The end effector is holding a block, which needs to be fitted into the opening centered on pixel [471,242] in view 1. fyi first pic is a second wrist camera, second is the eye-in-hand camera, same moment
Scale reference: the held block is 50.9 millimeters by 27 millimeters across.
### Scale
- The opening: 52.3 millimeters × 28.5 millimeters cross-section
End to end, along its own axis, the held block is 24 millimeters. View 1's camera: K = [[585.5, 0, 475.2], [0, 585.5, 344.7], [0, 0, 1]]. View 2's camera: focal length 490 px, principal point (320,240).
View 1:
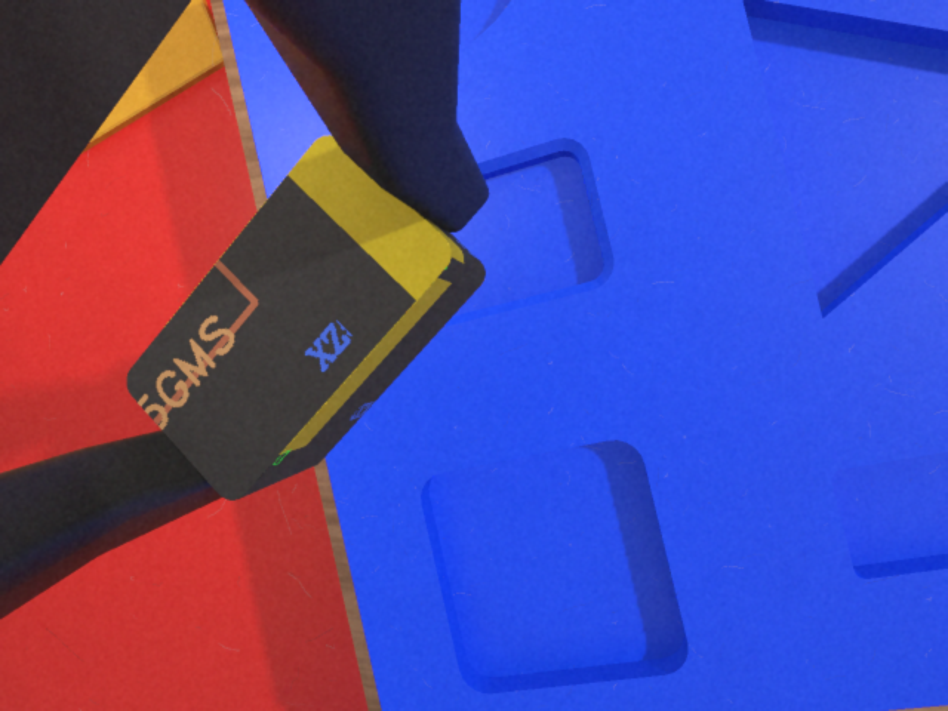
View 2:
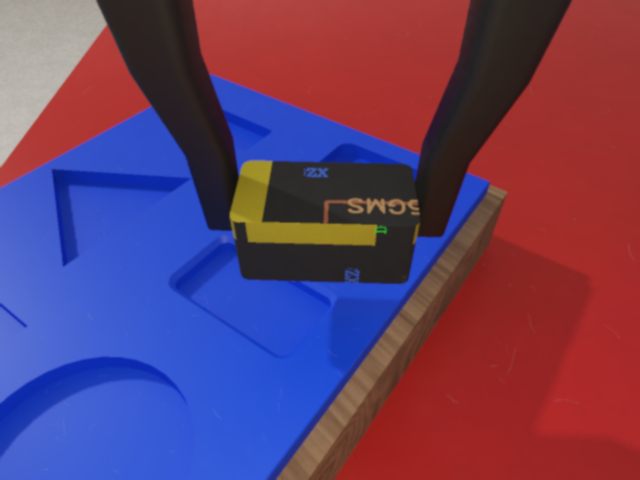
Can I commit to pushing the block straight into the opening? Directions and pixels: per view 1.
No. Turn the block 33 deg clockwise, as seen from its rear end. Shift the block 22.6 mm up in the image and 12.6 mm towards the camera. Then slide it straight in.
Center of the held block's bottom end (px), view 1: (348,325)
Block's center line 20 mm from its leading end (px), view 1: (292,322)
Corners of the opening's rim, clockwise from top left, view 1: (347,212), (575,143), (607,276), (375,334)
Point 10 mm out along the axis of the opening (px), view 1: (460,235)
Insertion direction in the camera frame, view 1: [0.21, -0.02, 0.98]
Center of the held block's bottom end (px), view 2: (325,249)
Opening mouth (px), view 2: (251,289)
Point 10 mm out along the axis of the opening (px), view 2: (248,271)
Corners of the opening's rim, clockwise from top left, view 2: (169,281), (225,236), (335,298), (284,356)
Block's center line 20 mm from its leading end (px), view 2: (325,201)
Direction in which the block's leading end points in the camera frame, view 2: [0.00, 0.70, 0.72]
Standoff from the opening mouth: 23.0 mm
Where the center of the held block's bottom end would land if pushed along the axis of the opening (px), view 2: (324,294)
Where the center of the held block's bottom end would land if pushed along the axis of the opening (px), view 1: (391,327)

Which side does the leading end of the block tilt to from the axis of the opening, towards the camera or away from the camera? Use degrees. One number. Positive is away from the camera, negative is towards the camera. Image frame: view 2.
0
